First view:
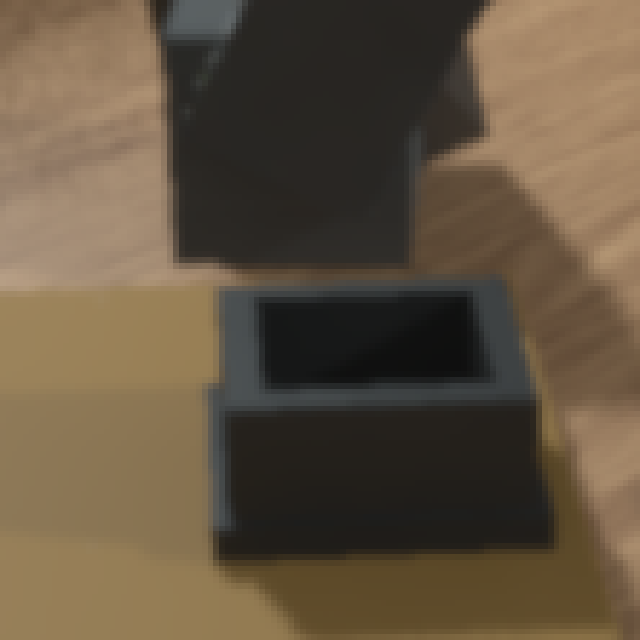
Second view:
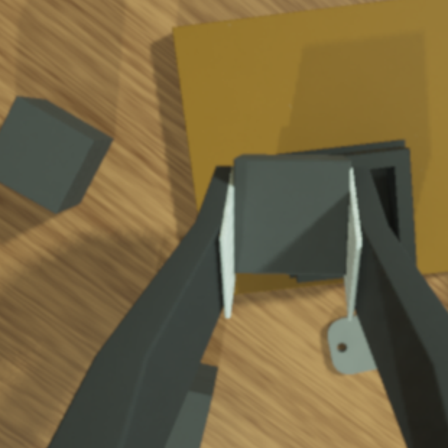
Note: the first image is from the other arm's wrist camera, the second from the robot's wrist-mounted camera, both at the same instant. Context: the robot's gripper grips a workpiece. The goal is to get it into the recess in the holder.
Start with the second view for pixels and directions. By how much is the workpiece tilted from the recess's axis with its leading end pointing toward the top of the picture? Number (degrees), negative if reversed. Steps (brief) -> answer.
Leading end at (291, 204)
20 mm back along its center line: (290, 214)
If it were straight, that would be at (294, 214)
The difference has a component of 0.0 px toward the top of the picture
At about 4.05 px/mm, that's 0.0 / 4.05 = 0.0 mm
Its back end leans asin(0.0 / 20) = 0° that way
=> 0

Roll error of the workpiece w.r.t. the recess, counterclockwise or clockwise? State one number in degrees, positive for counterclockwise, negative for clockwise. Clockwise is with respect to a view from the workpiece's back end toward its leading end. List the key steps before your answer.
Across its leading end, its midline runs from (243, 203) to (338, 204)
Matched to the recess, that would run from (244, 209) to (338, 198)
So it's rolled about 7° clockwise
=> -7

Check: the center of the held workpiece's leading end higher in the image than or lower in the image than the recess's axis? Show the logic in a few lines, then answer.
Leading end at (291, 204), recess at (352, 217)
Gap along the axis ≈ 24.6 mm
Pushed straight in, it lands at (287, 194)
Its miss has a component of 22.8 px toward the top of the picture
Scale that way ≈ 3.15 px/mm
Offset = 22.8 / 3.15 = 7.2 mm
=> higher
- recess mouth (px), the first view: (371, 338)
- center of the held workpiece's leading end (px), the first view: (300, 220)
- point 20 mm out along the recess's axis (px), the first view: (370, 193)
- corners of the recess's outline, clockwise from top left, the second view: (301, 176), (395, 166), (401, 256), (311, 266)
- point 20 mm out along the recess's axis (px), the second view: (361, 227)
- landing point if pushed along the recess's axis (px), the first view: (304, 407)
